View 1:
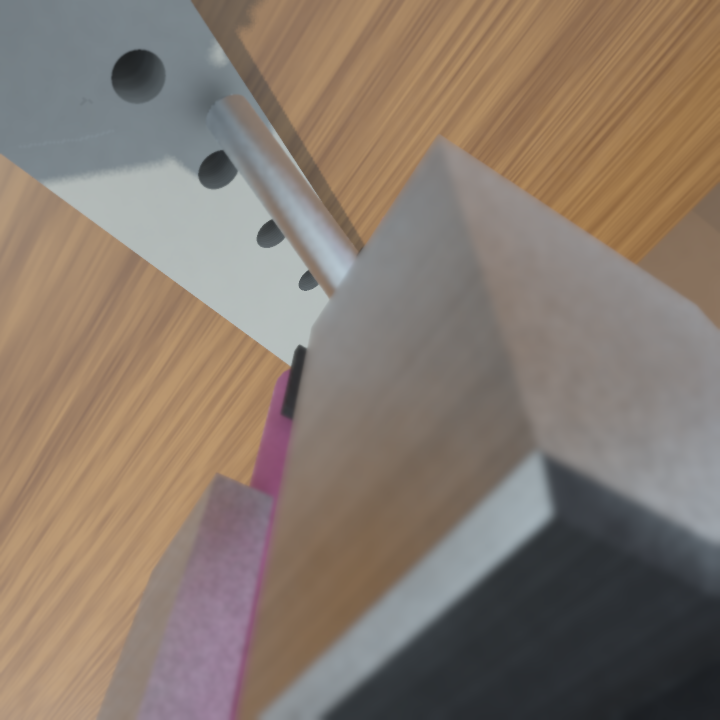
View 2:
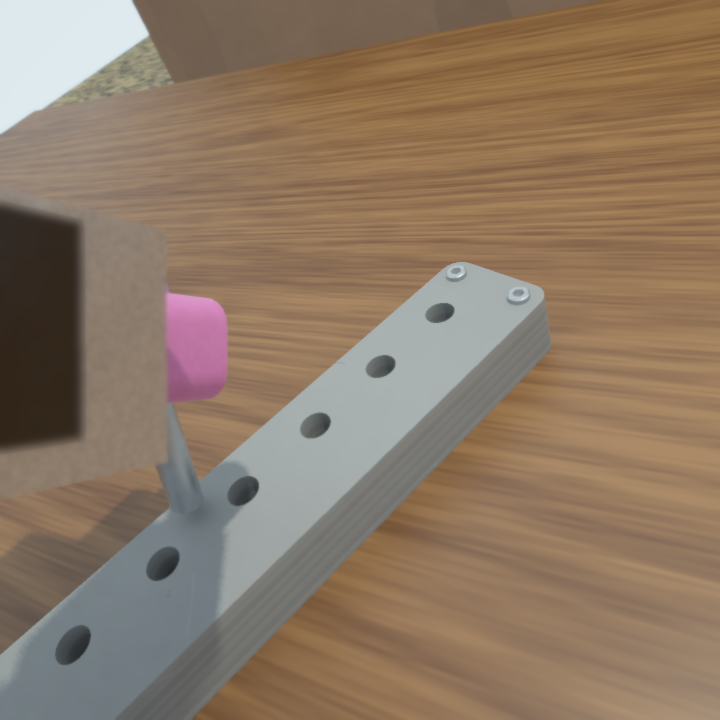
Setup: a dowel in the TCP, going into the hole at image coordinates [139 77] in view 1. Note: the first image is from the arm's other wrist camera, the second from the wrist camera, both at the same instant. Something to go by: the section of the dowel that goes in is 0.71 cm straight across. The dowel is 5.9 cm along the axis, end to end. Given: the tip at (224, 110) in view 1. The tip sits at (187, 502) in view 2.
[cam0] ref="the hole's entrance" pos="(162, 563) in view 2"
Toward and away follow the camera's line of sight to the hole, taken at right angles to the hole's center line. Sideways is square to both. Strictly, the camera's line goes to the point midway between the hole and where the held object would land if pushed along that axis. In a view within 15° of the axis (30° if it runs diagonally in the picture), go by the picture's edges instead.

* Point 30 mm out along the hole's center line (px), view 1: (252, 214)
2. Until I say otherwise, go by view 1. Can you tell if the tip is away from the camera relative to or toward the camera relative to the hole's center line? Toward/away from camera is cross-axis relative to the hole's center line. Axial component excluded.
Away
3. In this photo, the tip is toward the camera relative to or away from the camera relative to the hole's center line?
Away
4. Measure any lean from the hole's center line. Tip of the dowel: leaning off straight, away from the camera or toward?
Toward
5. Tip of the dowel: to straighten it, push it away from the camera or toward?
Away
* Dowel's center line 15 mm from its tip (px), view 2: (170, 452)
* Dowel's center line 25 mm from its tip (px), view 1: (319, 241)
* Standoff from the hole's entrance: 2 mm
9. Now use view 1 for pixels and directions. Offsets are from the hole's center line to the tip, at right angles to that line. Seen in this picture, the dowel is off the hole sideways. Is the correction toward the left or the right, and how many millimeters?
Toward the left, 6 mm
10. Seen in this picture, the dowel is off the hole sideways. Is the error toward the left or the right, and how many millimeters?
Toward the right, 6 mm
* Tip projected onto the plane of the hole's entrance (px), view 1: (217, 102)
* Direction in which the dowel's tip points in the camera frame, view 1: [-0.57, -0.81, 0.16]
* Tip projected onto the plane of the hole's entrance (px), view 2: (192, 508)
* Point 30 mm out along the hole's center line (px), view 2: (71, 480)
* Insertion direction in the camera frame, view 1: [-0.57, -0.71, 0.42]
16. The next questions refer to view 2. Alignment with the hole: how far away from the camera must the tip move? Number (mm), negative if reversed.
-5
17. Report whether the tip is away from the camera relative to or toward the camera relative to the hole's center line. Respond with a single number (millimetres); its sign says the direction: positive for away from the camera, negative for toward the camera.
5
